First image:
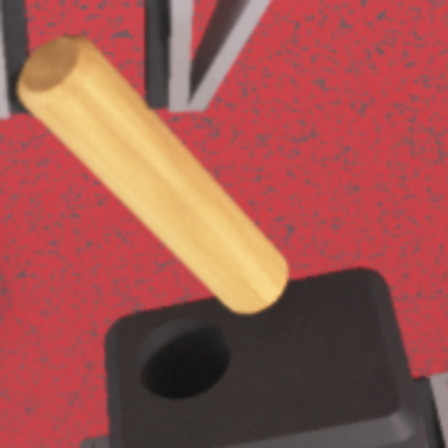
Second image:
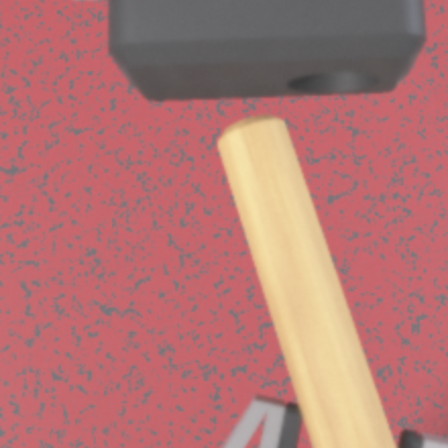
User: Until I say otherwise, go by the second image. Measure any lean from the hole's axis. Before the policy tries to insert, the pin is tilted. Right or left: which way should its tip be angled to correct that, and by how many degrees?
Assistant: Right, 16 degrees

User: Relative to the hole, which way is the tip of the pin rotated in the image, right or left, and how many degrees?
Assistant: Left, 16 degrees

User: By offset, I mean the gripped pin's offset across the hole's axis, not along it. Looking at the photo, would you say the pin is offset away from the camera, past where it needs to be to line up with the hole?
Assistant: Yes

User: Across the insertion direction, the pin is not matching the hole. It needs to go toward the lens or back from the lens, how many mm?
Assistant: Toward the lens, 5 mm.

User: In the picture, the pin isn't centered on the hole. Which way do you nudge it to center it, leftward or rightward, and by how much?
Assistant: Rightward, 10 mm

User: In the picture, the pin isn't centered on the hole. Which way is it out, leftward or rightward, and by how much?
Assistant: Leftward, 10 mm

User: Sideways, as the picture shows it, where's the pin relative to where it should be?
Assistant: Too far left

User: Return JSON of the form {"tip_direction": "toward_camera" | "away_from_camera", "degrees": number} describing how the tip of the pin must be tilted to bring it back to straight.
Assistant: {"tip_direction": "toward_camera", "degrees": 5}
